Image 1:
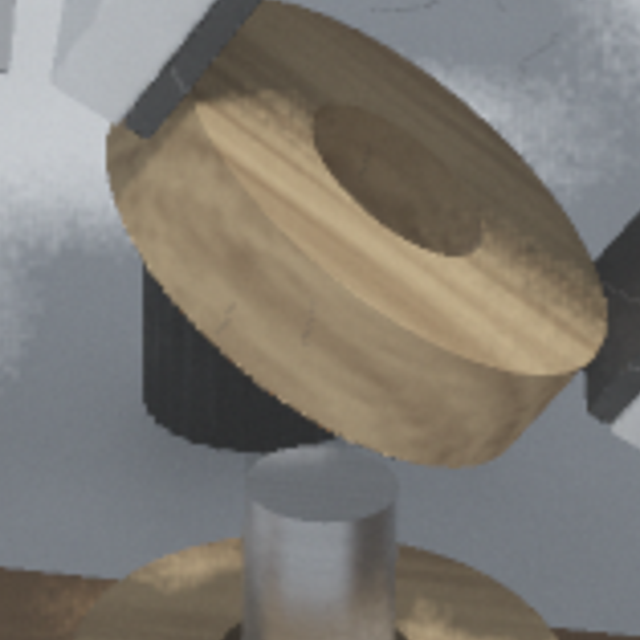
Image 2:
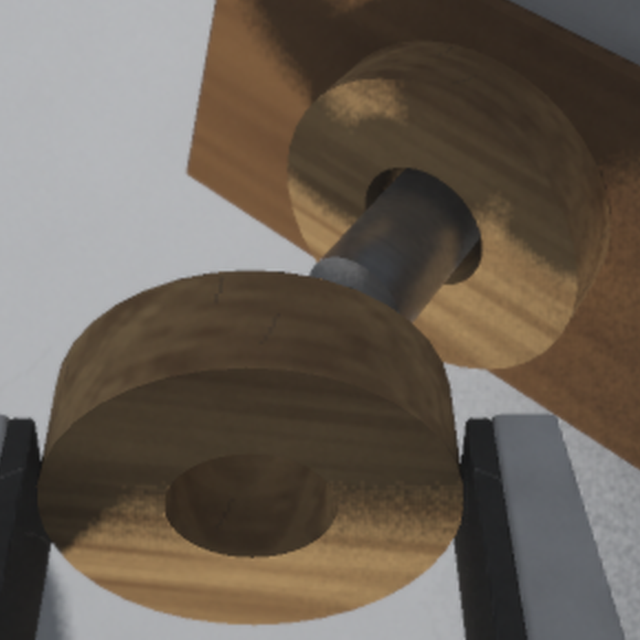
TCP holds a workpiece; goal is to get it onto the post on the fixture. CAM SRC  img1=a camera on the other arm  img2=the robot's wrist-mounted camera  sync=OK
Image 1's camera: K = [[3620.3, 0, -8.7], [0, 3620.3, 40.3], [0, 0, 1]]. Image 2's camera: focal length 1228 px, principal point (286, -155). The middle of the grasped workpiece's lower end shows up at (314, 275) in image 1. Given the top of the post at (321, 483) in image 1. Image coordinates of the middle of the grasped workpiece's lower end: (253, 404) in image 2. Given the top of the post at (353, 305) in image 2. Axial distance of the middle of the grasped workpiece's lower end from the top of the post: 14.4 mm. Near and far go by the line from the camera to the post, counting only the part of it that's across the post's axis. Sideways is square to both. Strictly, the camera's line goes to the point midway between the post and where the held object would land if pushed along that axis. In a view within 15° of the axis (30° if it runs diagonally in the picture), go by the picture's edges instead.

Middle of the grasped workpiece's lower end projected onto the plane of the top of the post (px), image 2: (347, 297)

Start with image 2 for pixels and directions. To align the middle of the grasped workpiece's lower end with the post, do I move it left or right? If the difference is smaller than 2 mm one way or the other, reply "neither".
neither

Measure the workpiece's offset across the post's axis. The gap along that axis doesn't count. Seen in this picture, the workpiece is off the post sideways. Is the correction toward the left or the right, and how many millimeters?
Toward the right, 1 mm

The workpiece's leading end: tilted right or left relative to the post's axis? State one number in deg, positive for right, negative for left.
-33
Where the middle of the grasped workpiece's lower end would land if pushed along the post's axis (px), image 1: (309, 479)
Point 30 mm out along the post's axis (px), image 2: (134, 560)
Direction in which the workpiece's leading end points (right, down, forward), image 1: [-0.54, 0.71, 0.45]
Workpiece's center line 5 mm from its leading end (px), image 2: (251, 462)
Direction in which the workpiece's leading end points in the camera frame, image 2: [0.00, -0.50, 0.87]
